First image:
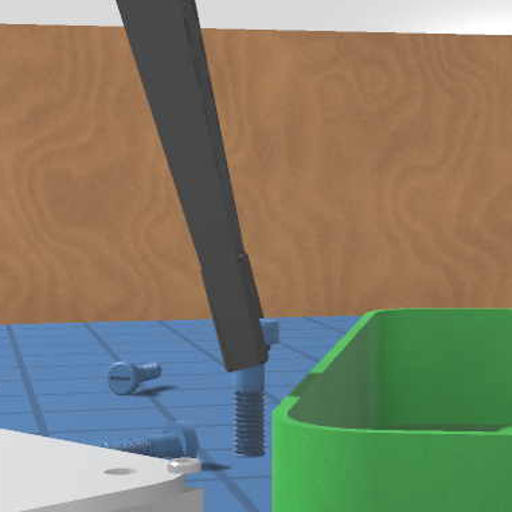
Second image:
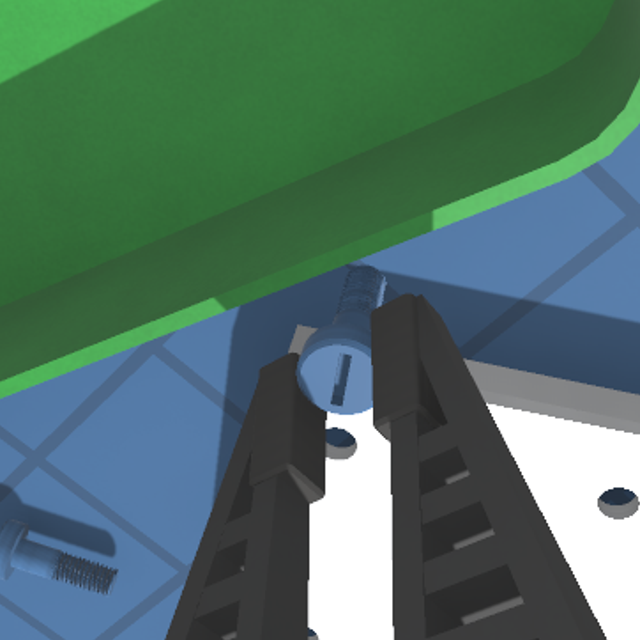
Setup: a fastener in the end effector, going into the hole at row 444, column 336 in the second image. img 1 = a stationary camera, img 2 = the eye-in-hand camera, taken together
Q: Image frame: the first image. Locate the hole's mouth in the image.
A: (121, 471)
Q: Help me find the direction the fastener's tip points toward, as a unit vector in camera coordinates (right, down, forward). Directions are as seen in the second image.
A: [0.14, -0.46, 0.88]
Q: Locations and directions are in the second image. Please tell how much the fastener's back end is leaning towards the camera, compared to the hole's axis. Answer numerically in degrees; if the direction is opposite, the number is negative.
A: 0
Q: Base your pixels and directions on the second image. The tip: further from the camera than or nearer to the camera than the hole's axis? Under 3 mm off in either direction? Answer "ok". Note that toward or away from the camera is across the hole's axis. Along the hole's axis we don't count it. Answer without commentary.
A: nearer
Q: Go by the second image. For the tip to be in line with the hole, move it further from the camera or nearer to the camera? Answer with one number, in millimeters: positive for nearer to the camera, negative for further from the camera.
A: -36.4
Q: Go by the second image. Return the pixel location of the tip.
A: (365, 282)
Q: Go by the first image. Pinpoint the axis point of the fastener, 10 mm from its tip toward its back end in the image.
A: (248, 400)
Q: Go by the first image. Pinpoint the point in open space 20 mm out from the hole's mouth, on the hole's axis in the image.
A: (121, 371)
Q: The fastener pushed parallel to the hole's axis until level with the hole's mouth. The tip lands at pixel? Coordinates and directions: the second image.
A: (372, 256)
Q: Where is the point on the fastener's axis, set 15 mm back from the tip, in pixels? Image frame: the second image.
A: (351, 337)
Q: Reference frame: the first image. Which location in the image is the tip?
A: (249, 455)
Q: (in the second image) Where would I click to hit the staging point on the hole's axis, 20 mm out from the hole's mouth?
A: (317, 527)
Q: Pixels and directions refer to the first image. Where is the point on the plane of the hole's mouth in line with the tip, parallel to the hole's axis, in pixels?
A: (249, 497)
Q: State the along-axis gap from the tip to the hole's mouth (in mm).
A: 7.8 mm
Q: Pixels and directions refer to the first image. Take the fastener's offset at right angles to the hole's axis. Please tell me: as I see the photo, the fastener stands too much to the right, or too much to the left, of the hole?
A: Too much to the right
